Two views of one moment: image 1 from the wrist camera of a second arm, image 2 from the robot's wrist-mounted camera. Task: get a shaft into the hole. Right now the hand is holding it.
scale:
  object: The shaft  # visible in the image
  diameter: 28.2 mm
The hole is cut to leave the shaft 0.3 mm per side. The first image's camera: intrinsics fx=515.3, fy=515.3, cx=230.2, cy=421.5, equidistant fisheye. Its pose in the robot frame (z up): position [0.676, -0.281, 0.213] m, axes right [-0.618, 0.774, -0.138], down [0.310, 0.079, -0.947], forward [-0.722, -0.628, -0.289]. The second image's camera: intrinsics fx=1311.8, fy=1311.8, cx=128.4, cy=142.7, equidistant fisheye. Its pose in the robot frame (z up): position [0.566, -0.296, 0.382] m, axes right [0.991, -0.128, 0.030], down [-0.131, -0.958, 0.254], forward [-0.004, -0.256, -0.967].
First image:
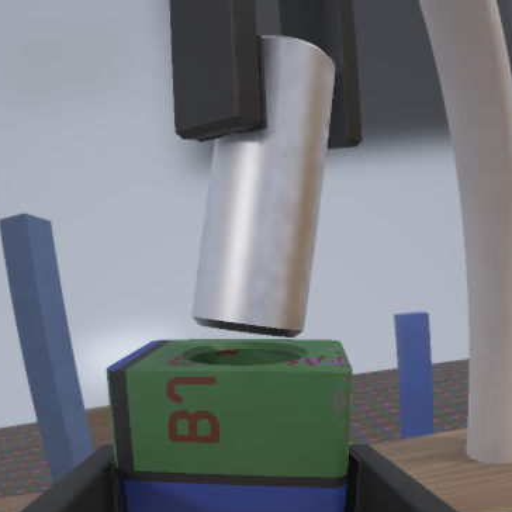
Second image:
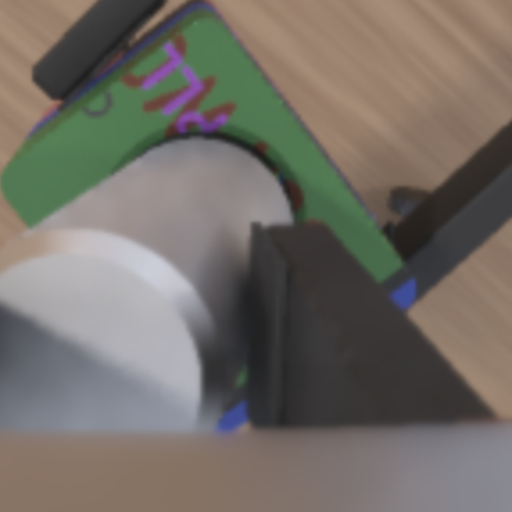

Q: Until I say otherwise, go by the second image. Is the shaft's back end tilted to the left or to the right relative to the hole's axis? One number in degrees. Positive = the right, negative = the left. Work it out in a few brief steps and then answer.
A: Tip at (200, 230)
50 mm back along its center line: (130, 313)
If it were straight, that would be at (207, 332)
The difference has a component of 77.8 px to the left
At about 8.93 px/mm, that's 77.8 / 8.93 = 8.7 mm
Its back end leans asin(8.7 / 50) = 10° that way, so its tip points to the right
Answer: -10
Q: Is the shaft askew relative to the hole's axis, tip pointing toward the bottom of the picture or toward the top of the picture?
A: Down
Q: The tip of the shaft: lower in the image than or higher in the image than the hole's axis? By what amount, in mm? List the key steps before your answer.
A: Tip at (200, 230), hole at (202, 224)
Gap along the axis ≈ 5.5 mm
Pushed straight in, it lands at (200, 222)
Its miss has a component of 2.2 px toward the top of the picture
Scale that way ≈ 6.37 px/mm
Offset = 2.2 / 6.37 = 0.3 mm
Answer: Higher, 0.3 mm
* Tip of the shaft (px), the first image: (246, 330)
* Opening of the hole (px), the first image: (245, 352)
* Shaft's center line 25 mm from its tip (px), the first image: (259, 232)
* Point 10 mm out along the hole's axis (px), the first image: (244, 313)
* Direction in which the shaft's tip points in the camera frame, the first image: [-0.13, 0.97, 0.22]
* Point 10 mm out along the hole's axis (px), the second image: (203, 239)
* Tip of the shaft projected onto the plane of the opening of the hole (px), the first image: (247, 352)
